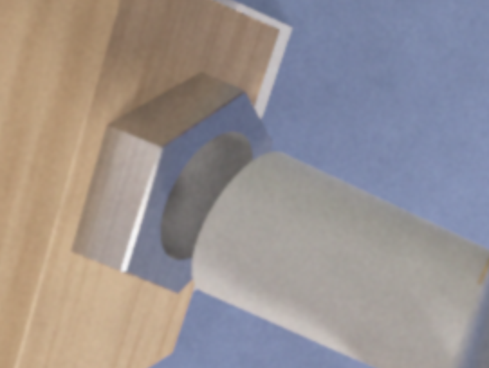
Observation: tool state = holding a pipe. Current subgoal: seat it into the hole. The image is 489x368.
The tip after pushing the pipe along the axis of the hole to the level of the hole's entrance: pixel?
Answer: [175, 192]
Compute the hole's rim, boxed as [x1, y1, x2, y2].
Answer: [160, 132, 252, 259]
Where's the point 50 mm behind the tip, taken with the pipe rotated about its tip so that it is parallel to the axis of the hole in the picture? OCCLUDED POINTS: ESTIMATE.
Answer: [442, 300]
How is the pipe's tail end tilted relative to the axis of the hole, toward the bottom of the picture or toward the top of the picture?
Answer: Down
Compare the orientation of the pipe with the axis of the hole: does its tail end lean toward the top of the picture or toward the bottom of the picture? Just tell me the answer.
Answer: Down
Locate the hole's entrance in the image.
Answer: [211, 196]
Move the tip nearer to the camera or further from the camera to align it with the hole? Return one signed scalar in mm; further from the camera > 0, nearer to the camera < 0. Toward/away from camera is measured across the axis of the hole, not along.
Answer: 16.3
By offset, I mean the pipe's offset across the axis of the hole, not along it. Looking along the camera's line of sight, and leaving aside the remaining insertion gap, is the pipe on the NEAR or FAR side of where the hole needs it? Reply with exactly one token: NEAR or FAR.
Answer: NEAR
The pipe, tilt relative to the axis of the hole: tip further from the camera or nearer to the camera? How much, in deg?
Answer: Further, 1°
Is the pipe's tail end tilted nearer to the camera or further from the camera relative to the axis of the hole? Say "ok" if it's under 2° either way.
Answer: ok
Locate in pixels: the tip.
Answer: [247, 221]
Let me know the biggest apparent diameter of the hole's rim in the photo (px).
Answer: 142 px
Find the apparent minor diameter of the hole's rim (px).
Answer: 68 px
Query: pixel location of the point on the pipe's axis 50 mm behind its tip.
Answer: [438, 308]
